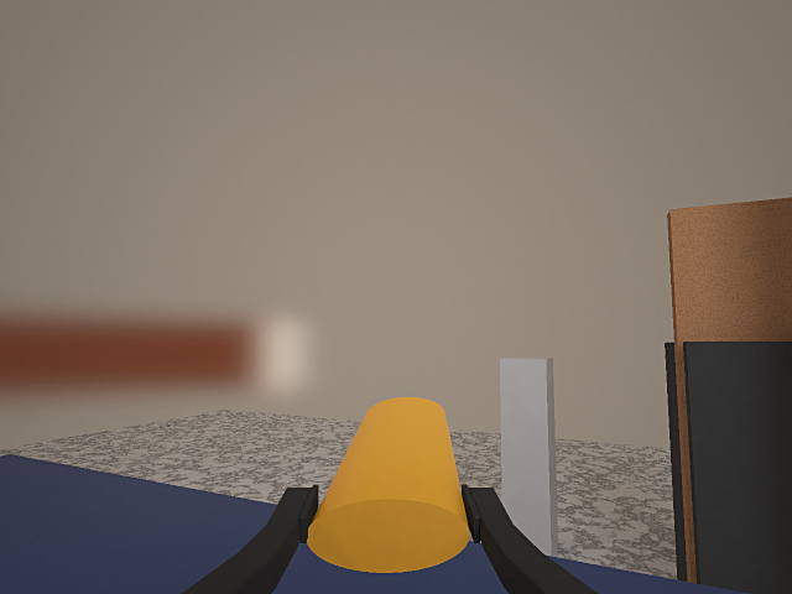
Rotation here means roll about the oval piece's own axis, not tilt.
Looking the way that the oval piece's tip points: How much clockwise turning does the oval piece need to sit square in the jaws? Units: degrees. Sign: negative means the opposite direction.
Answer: 4
